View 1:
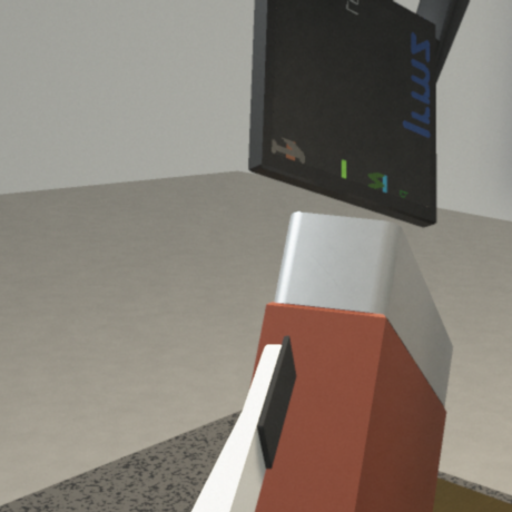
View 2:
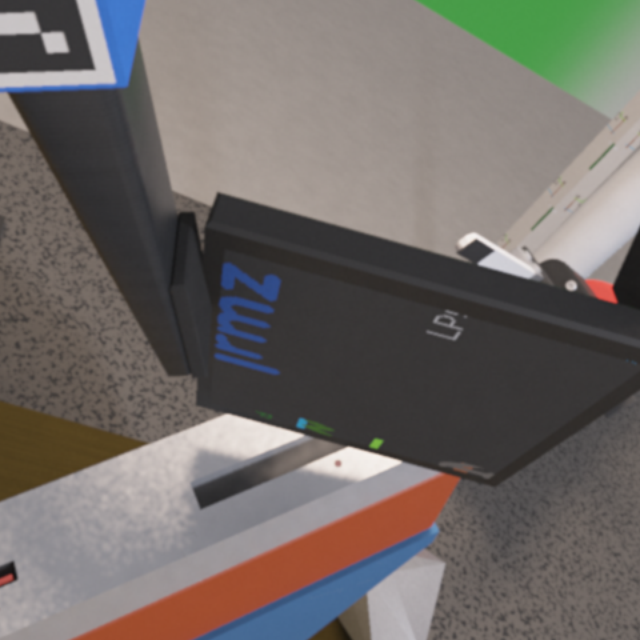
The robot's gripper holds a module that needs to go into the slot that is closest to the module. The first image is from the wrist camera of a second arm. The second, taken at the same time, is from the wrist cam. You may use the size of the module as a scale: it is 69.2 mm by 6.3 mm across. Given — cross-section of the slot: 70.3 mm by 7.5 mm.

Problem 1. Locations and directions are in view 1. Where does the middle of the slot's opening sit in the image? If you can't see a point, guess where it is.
(365, 265)
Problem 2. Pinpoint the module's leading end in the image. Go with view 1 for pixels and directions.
(350, 200)
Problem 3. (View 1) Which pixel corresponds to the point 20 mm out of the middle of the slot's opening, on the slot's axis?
(375, 203)
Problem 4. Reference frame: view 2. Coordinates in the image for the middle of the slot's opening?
(326, 441)
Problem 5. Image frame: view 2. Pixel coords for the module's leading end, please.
(347, 434)
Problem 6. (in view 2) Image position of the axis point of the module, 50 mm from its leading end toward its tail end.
(406, 342)
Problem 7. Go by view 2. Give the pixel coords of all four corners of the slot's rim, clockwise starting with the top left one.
(189, 482), (438, 380), (452, 403), (200, 510)
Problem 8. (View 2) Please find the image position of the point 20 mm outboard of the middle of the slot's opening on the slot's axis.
(333, 405)
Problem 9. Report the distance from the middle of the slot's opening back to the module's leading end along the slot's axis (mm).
20.1 mm
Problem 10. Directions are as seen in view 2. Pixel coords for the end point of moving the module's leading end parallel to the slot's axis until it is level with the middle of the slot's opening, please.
(340, 468)
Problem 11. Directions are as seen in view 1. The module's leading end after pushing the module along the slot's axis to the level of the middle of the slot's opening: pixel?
(339, 263)
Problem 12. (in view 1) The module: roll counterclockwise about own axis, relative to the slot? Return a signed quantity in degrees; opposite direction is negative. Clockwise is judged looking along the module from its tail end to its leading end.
-37
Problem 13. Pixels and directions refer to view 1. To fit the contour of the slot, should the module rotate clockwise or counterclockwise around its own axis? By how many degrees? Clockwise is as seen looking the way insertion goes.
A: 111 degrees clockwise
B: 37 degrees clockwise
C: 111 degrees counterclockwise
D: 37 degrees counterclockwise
D
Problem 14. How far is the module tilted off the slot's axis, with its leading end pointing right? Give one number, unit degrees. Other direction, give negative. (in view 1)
9
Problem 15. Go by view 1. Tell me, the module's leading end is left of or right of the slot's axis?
left
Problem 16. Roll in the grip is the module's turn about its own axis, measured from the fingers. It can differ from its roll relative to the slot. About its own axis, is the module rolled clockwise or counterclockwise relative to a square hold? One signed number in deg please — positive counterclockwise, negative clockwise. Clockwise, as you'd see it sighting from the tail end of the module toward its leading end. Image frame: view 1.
-15
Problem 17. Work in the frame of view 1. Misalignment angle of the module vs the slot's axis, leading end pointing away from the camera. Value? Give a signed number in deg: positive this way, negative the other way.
0
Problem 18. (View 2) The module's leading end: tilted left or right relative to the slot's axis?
left
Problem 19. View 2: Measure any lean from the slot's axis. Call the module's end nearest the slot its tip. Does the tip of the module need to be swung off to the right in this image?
Yes.
